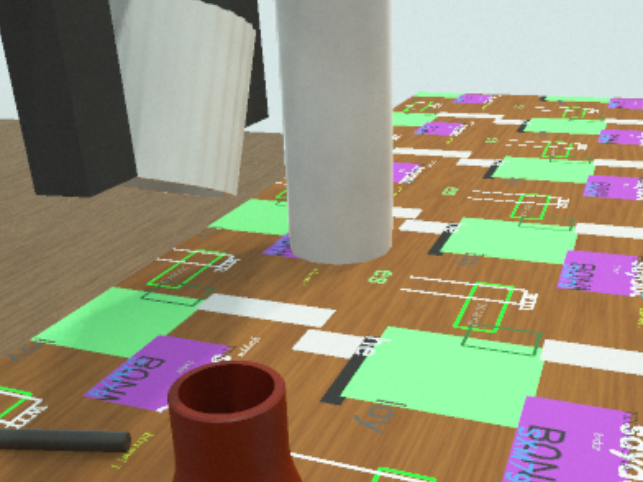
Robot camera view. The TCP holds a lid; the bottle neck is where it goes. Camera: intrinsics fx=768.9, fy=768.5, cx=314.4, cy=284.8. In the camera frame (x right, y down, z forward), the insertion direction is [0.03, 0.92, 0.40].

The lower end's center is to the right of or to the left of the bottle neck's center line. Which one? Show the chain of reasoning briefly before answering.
Lower end at (154, 185), bottle neck at (226, 387)
Gap along the axis ≈ 49.1 mm
Pushed straight on, it lands at (180, 402)
Its miss has a component of 47.1 px left
Scale that way ≈ 4.54 px/mm
Offset = 47.1 / 4.54 = 10.4 mm
Answer: left
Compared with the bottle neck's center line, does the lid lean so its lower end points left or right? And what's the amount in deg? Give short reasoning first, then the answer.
Lower end at (154, 185)
30 mm back along its center line: (172, 31)
If it were straight, that would be at (135, 23)
The difference has a component of 35.7 px right
At about 5.46 px/mm, that's 35.7 / 5.46 = 6.5 mm
Its top leans asin(6.5 / 30) = 13° that way, so its lower end points left
Answer: left, 13°
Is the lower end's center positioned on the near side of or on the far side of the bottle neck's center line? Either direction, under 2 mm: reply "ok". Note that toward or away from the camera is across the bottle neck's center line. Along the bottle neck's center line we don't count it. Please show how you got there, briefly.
Lower end at (154, 185), bottle neck at (226, 387)
Gap along the axis ≈ 49.1 mm
Pushed straight on, it lands at (180, 402)
Its miss has a component of 9.0 px to the near side
Scale that way ≈ 2.31 px/mm
Offset = 9.0 / 2.31 = 3.9 mm
Answer: near side
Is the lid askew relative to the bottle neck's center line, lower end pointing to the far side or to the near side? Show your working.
If it were straight, the lid would be seen about 75° from end-on
It's seen about 94° from end-on
Its top leans 94 - 75 = 19° to the far side, so its lower end points to the near side
Answer: near side
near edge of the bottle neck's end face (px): (231, 418)
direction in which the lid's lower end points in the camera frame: [-0.12, 0.99, 0.03]
